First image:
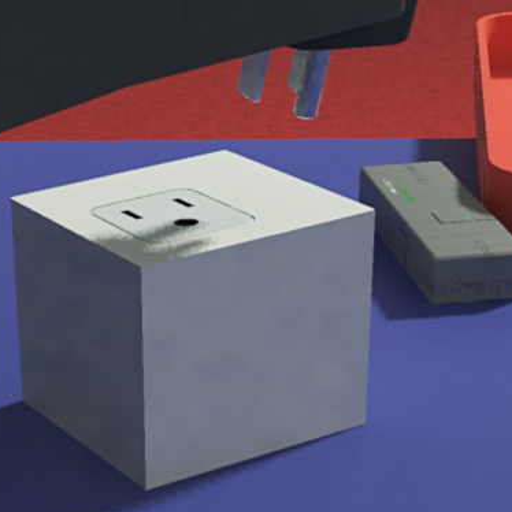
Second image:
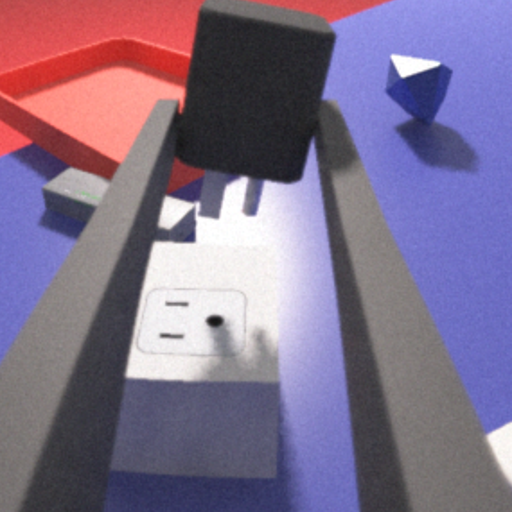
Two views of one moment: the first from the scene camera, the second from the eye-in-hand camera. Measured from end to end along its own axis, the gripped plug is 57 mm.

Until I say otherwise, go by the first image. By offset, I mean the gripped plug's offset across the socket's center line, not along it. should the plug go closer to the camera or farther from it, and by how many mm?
closer to the camera, 5.2 mm
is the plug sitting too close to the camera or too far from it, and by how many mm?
too far from the camera, 5.2 mm
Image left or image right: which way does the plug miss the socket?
Image right
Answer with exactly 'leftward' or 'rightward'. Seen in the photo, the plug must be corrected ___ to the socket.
leftward
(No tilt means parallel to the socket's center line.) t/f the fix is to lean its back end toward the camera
false
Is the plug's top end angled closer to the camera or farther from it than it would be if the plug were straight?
It's angled closer to the camera.
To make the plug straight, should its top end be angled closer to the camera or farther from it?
It should be angled farther from the camera.
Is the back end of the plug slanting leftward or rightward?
It slants rightward.
